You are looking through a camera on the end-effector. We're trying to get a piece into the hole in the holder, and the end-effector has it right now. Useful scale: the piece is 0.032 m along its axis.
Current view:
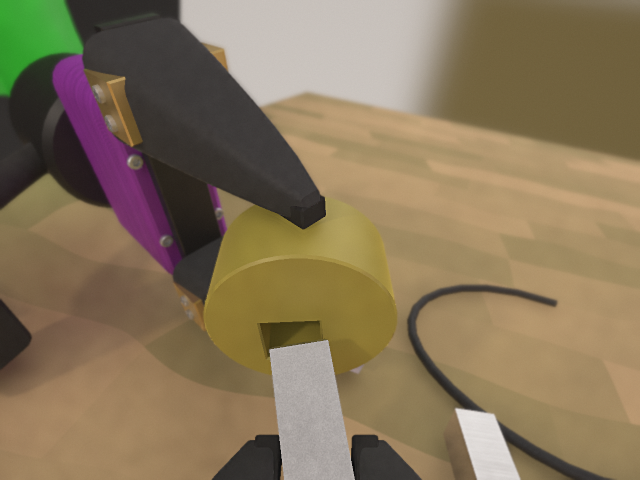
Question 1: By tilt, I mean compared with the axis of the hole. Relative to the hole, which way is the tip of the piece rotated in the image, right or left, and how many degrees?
Left, 10.8 degrees

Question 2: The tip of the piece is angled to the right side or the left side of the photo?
It is angled to the left side.

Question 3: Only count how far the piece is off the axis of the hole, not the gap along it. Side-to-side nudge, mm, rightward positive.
-1.7 mm

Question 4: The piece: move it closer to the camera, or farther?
Farther

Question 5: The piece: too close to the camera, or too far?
Too close

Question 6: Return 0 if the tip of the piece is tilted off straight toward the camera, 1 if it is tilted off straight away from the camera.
0

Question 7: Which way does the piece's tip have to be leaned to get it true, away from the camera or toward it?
Away

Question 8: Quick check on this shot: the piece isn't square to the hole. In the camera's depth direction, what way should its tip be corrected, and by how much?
Away from the camera, 18.1°
